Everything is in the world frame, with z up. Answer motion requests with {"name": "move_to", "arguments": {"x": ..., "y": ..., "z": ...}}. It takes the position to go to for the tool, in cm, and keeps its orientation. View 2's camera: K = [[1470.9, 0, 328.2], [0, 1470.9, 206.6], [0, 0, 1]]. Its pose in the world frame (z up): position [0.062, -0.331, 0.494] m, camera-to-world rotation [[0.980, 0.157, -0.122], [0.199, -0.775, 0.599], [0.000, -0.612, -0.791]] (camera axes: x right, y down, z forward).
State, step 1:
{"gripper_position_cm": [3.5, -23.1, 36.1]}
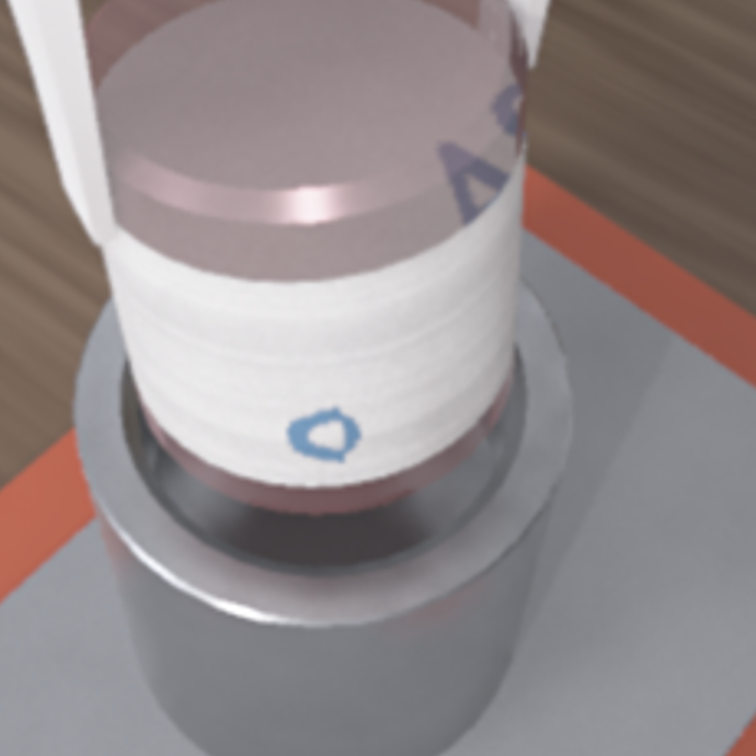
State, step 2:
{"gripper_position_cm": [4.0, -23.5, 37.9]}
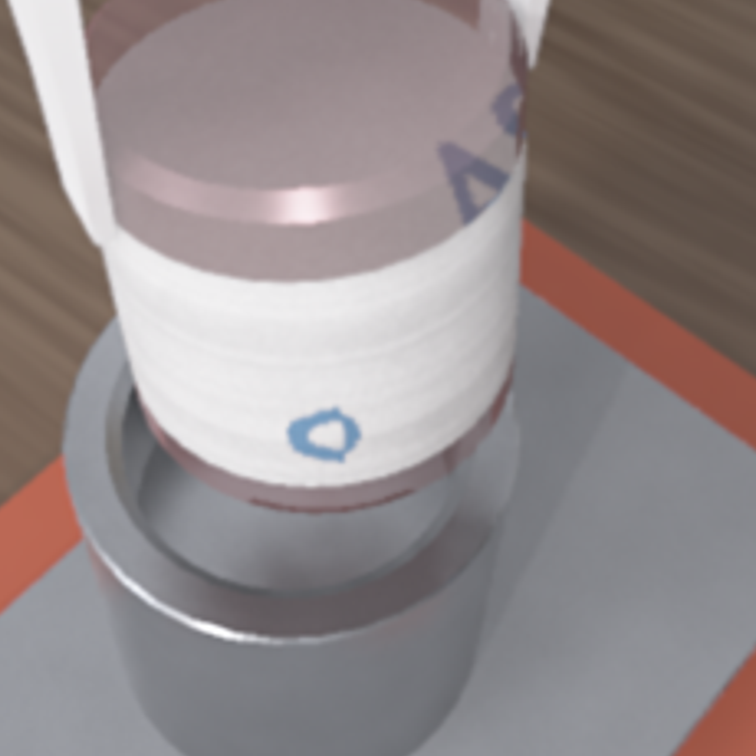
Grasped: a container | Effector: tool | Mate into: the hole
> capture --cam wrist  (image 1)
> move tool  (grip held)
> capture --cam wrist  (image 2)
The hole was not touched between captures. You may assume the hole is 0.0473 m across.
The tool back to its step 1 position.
{"name": "move_to", "arguments": {"x": 3.5, "y": -23.1, "z": 36.1}}
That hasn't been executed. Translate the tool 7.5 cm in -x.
{"name": "move_to", "arguments": {"x": -3.5, "y": -23.5, "z": 37.9}}
